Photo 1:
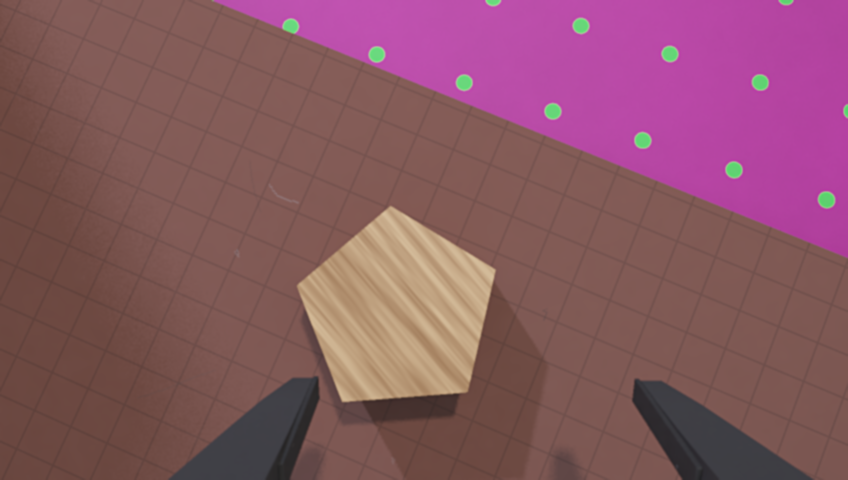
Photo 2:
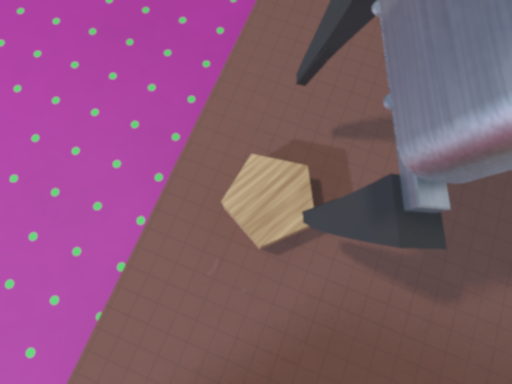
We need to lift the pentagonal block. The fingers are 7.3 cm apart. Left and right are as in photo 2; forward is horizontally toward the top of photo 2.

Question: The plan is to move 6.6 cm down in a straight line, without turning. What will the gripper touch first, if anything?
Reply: The pentagonal block
